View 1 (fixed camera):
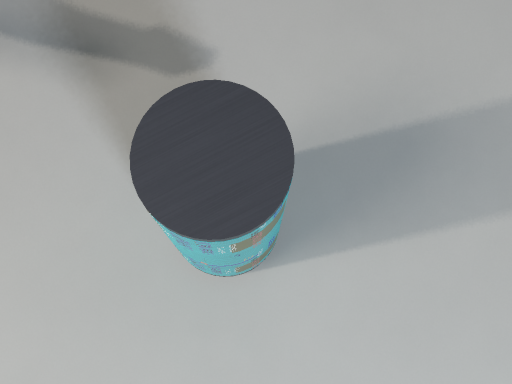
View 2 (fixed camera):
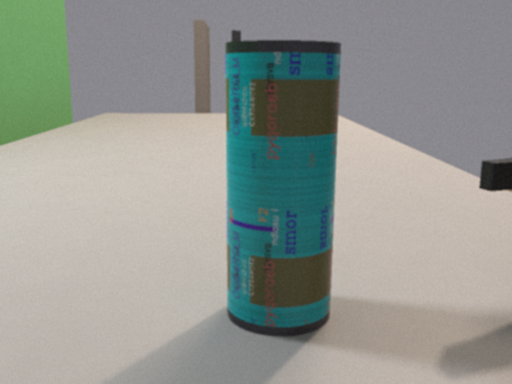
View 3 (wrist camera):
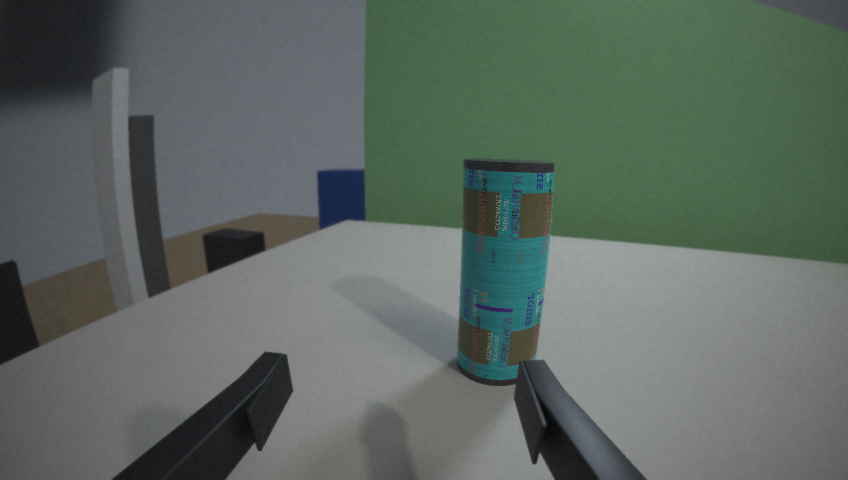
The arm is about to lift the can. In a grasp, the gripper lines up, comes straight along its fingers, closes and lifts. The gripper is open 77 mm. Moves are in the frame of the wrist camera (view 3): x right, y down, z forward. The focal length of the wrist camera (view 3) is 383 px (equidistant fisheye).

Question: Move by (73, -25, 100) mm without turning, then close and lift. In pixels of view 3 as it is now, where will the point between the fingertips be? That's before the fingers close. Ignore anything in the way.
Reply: (534, 276)

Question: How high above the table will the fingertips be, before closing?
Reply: 67 mm

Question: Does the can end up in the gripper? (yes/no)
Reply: no

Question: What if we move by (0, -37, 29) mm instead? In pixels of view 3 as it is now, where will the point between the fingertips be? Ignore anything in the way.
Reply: (404, 262)

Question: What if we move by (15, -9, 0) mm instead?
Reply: (445, 355)

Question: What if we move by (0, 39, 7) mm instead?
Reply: (403, 466)
